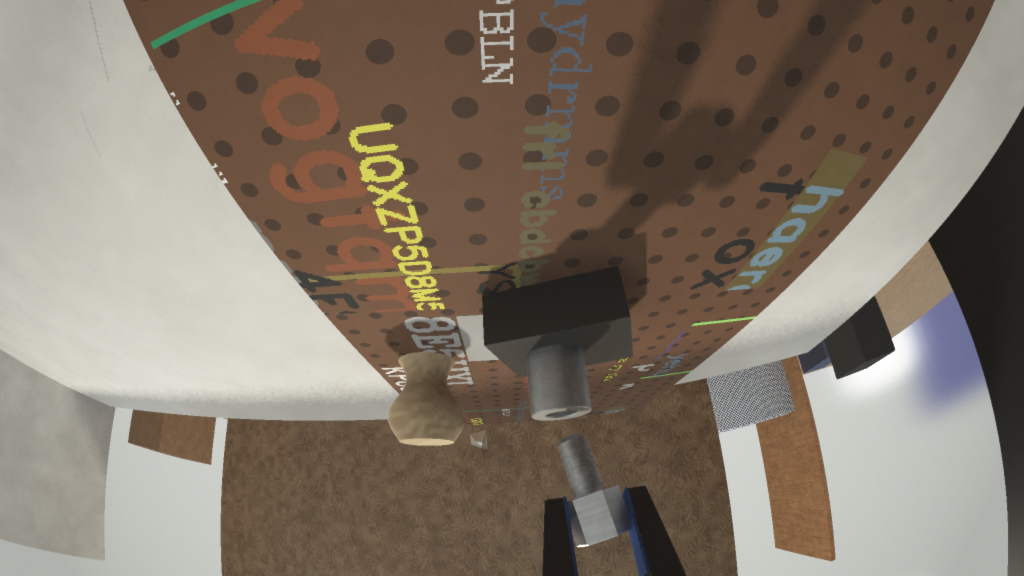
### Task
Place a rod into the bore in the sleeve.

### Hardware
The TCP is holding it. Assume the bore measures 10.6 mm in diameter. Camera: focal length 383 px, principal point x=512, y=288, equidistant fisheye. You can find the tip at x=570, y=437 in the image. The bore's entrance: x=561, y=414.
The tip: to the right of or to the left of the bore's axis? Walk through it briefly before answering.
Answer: Tip at x=570, y=437, bore at x=561, y=414
Gap along the axis ≈ 8.1 mm
Pushed straight in, it lands at x=567, y=415
Its miss has a component of 5.9 px right
Scale that way ≈ 2.92 px/mm
Offset = 5.9 / 2.92 = 2.0 mm
So: right
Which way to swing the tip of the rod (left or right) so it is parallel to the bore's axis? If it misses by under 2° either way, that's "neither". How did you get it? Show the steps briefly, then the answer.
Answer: Tip at x=570, y=437
30 mm back along its center line: x=598, y=519
If it were straight, that would be at x=579, y=523
The difference has a component of 19.7 px right
At about 3.09 px/mm, that's 19.7 / 3.09 = 6.4 mm
Its rear end leans asin(6.4 / 30) = 12° that way, so its tip points left
So: right
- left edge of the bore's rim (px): x=546, y=416
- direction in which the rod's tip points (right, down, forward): [-0.27, -0.77, 0.58]
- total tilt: 13°
